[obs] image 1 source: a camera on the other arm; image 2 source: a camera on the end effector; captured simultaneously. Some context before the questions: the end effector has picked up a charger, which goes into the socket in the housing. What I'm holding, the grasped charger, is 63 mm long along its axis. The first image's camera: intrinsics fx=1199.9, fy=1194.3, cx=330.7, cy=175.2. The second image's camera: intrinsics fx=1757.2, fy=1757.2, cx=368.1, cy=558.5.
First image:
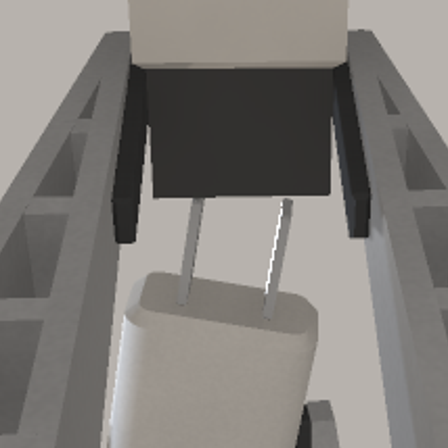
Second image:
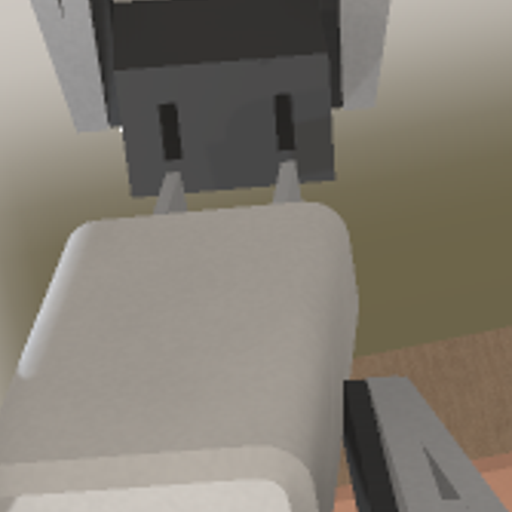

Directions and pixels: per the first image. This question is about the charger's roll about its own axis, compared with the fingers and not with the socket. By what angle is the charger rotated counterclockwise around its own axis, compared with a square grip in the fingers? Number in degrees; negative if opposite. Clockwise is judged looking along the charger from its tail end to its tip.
10
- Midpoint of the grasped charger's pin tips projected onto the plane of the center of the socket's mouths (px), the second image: (232, 161)
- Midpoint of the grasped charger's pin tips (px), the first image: (243, 199)
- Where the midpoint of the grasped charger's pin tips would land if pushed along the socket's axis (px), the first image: (242, 156)
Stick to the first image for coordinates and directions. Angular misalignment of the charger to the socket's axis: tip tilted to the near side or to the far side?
Far side
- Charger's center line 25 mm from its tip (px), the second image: (205, 308)
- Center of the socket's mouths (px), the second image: (227, 127)
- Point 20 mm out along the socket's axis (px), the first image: (243, 291)
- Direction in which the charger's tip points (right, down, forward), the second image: [0.06, -0.62, 0.78]
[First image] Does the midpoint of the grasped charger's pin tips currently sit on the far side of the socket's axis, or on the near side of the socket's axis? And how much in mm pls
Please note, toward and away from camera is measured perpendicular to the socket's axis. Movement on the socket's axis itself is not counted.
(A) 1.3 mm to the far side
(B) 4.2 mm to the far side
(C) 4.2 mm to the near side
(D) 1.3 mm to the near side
B
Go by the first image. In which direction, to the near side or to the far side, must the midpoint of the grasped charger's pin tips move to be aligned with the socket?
Near side
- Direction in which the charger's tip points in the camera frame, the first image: [0.18, -0.89, -0.42]
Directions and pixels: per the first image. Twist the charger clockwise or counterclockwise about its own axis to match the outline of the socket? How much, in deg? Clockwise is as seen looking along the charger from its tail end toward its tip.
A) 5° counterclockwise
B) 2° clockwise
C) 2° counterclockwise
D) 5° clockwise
D
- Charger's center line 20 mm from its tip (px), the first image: (223, 316)
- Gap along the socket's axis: 7.0 mm
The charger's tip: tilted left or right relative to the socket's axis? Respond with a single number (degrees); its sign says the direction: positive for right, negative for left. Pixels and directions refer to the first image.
10
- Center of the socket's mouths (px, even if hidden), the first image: (241, 170)
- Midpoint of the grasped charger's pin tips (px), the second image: (235, 191)
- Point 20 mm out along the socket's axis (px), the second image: (237, 216)
